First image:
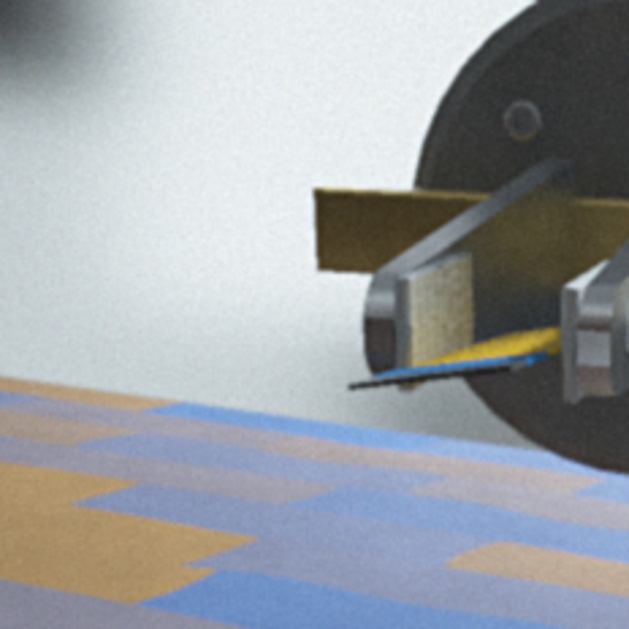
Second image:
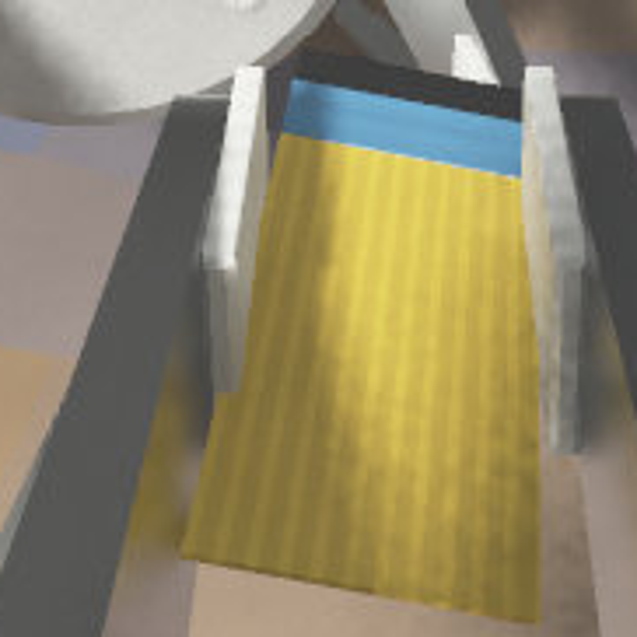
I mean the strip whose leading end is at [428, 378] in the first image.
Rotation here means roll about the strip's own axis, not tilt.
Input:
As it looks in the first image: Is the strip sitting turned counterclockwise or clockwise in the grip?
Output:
counterclockwise
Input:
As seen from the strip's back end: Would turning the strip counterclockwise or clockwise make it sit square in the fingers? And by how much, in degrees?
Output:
10.4 deg counterclockwise
